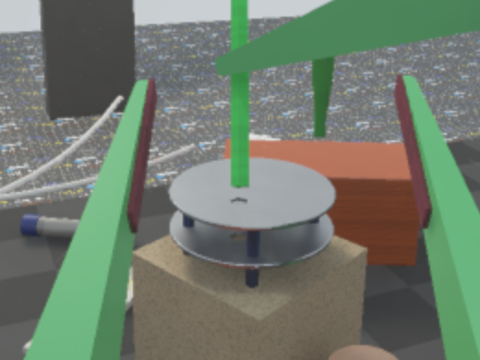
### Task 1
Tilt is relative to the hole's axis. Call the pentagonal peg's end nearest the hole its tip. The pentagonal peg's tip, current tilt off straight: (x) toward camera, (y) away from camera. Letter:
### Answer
x
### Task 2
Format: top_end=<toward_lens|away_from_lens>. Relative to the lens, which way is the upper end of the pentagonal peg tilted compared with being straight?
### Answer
top_end=away_from_lens
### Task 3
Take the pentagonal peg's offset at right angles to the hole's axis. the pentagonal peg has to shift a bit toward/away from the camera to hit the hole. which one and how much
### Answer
away, 23.0 mm
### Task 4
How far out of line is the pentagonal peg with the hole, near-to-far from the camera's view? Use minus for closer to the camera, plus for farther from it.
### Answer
-23.0 mm
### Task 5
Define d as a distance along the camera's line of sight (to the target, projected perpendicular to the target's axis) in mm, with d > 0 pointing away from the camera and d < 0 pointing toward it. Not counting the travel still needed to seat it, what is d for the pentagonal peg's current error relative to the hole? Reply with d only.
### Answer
-23.0
